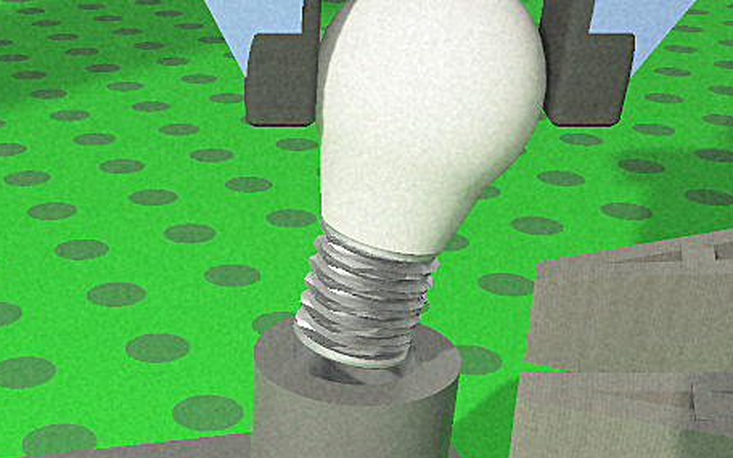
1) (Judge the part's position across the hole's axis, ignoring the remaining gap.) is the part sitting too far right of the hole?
no
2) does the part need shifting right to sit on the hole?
yes
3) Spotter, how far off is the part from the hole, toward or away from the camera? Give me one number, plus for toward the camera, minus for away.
+2.7 mm
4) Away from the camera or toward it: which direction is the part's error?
Toward the camera.
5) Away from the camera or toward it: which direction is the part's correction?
Away from the camera.
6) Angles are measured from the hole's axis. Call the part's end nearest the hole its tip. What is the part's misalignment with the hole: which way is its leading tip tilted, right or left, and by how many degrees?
Left, 11.6 degrees
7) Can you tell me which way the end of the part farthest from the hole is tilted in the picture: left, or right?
Right
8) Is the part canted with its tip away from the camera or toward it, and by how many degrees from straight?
Tip toward the camera, 2.5°
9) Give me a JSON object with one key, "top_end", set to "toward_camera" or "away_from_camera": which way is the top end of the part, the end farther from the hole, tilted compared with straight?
{"top_end": "away_from_camera"}
